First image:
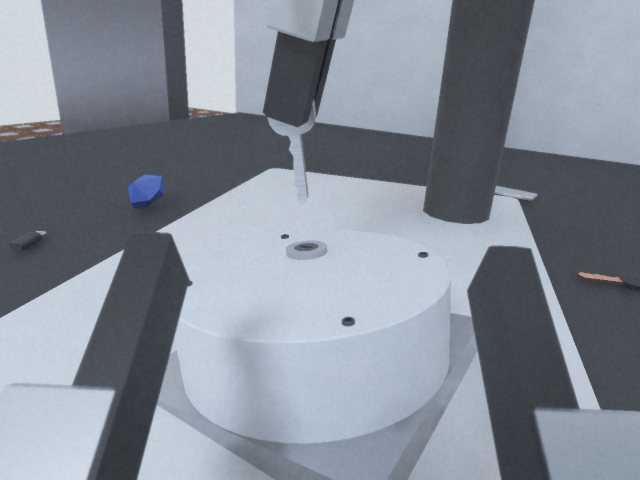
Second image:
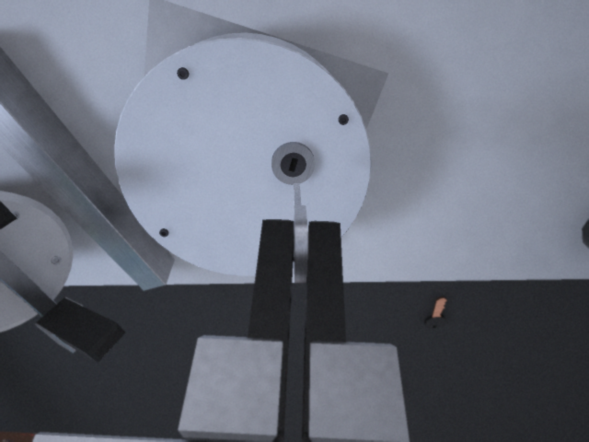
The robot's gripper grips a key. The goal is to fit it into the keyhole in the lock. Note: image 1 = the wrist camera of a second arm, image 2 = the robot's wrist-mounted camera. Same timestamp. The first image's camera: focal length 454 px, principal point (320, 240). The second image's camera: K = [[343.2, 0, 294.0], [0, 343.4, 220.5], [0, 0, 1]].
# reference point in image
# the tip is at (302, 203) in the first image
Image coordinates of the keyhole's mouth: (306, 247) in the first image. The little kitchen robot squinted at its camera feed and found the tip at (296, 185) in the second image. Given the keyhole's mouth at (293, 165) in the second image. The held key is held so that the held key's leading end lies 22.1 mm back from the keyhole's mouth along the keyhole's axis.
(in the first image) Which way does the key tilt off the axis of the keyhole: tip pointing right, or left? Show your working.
Tip at (302, 203)
30 mm back along its center line: (294, 140)
If it were straight, that would be at (297, 139)
The difference has a component of 2.5 px left
At about 2.18 px/mm, that's 2.5 / 2.18 = 1.1 mm
Its rear end leans asin(1.1 / 30) = 2° that way, so its tip points right
=> right
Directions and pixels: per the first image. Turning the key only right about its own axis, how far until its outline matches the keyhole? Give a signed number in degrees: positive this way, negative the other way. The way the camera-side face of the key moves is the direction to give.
-16
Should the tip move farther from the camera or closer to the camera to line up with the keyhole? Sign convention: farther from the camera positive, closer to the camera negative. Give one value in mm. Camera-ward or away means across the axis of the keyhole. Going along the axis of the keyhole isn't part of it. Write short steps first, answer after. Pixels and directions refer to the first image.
The first image: tip at (302, 203), keyhole at (306, 247)
The second image: tip at (296, 185), keyhole at (293, 165)
Let g be the gap along the axis, d the offset away from the first image's camera, and s the offset to the right in the first image
s ≈ 0.0 mm
In the first image it looks 20.9 mm out along the axis: 0.95 g + 0.32 d = 20.9
In the second image it looks -0.1 mm across the axis (right is positive): 0.98 d + 0.19 s = -0.1
Solving: g = 22.0 mm, d = -0.1 mm
=> 0.1
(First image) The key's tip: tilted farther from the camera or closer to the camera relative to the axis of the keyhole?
farther
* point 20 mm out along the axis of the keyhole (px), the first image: (302, 207)
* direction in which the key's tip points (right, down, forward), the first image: [0.11, 0.93, 0.34]
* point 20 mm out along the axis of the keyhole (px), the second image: (296, 183)
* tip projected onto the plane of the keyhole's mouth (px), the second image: (293, 165)
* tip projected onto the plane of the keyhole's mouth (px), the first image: (306, 247)
